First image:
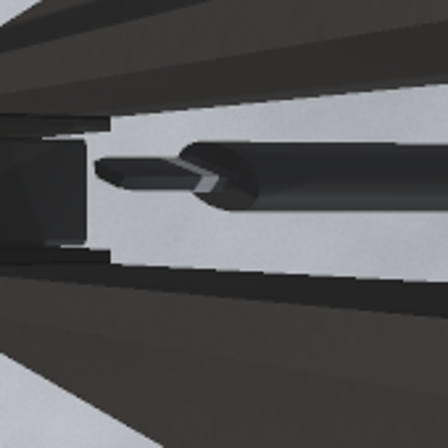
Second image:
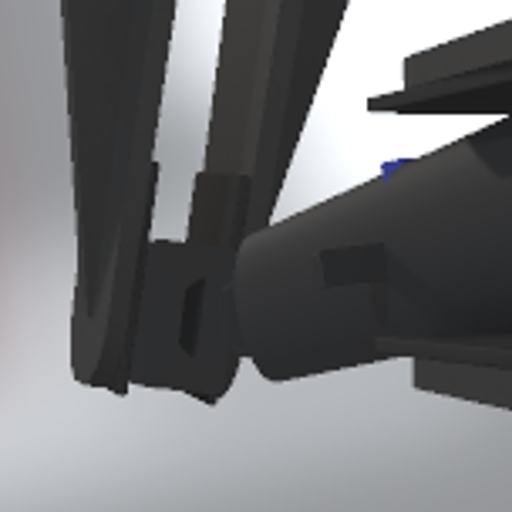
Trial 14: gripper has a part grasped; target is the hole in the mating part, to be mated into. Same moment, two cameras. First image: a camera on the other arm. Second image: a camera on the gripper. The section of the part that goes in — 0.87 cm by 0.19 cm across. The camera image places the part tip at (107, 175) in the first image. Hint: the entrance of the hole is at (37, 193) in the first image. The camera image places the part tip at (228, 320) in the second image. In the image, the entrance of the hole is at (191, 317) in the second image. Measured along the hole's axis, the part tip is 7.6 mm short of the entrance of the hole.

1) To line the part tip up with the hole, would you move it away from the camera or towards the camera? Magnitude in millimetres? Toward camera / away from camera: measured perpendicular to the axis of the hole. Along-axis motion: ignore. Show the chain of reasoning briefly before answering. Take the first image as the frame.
The first image: tip at (107, 175), hole at (37, 193)
The second image: tip at (228, 320), hole at (191, 317)
Let g be the gap along the axis, d the offset away from the first image's camera, and s the offset downward in the first image
s ≈ -1.8 mm
In the first image it looks 6.5 mm out along the axis: 0.86 g - 0.51 d = 6.5
In the second image it looks -0.1 mm across the axis (down is positive): 1.0 d = -0.1
Solving: g = 7.5 mm, d = -0.1 mm
=> 0.1 mm away
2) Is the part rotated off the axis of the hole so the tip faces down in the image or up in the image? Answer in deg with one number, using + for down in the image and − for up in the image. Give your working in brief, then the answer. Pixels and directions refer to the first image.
Tip at (107, 175)
30 mm back along its center line: (390, 176)
If it were straight, that would be at (360, 177)
The difference has a component of 1.0 px up in the image
At about 9.84 px/mm, that's 1.0 / 9.84 = 0.1 mm
Its rear end leans asin(0.1 / 30) = 0° that way
=> 0
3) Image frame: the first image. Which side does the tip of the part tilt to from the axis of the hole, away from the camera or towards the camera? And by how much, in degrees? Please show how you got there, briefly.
Tip at (107, 175)
30 mm back along its center line: (390, 176)
If it were straight, that would be at (360, 177)
The difference has a component of 32.6 px towards the camera
At about 7.74 px/mm, that's 32.6 / 7.74 = 4.2 mm
Its rear end leans asin(4.2 / 30) = 8° that way, so its tip points away from the camera
=> 8° away
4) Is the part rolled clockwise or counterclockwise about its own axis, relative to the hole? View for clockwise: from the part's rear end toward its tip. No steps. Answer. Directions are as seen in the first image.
Counterclockwise
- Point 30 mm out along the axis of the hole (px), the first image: (298, 194)
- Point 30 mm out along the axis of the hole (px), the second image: (286, 326)
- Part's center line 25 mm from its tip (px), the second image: (317, 290)
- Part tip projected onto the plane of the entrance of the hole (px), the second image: (206, 318)
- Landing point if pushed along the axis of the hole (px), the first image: (38, 174)
